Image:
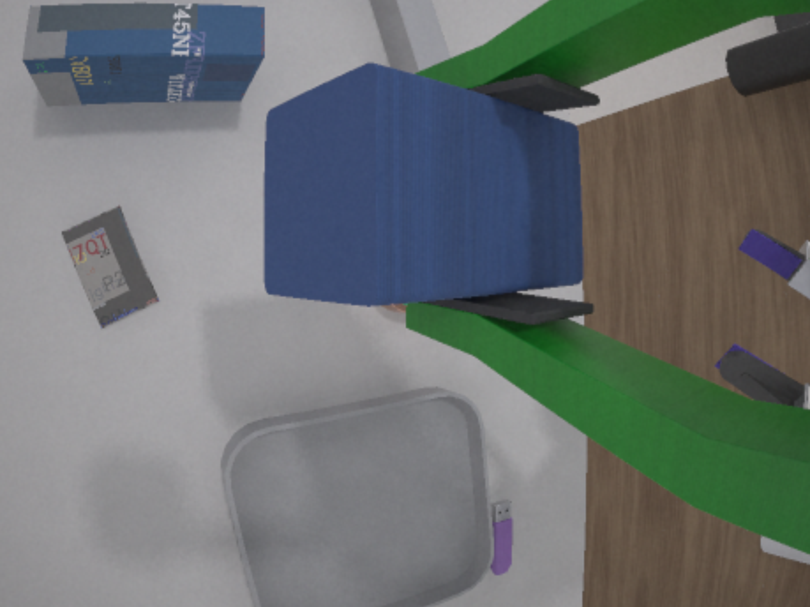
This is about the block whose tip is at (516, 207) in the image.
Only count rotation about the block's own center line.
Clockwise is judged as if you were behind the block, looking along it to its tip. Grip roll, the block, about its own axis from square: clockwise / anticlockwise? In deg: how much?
anticlockwise, 4°
